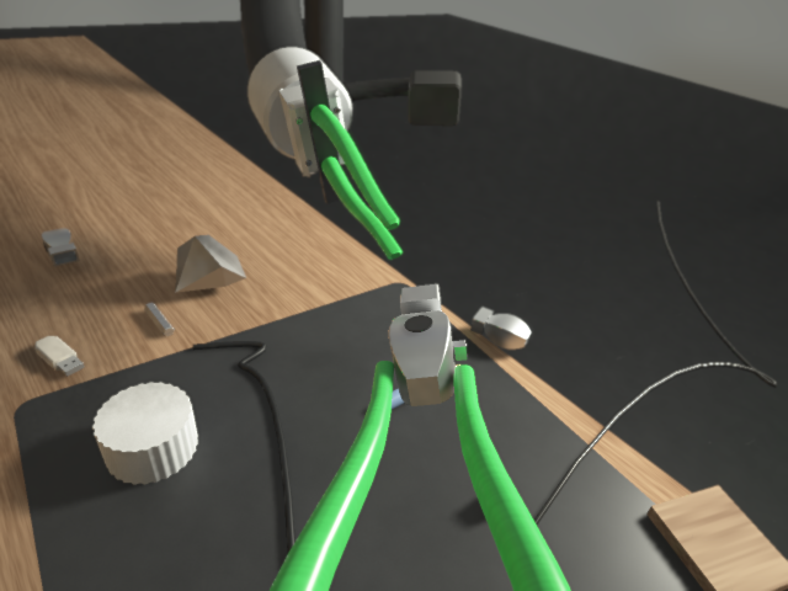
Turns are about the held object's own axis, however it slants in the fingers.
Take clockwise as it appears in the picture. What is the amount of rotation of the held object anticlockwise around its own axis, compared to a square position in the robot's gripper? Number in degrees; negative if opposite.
11
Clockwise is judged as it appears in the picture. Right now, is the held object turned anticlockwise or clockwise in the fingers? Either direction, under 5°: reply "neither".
anticlockwise
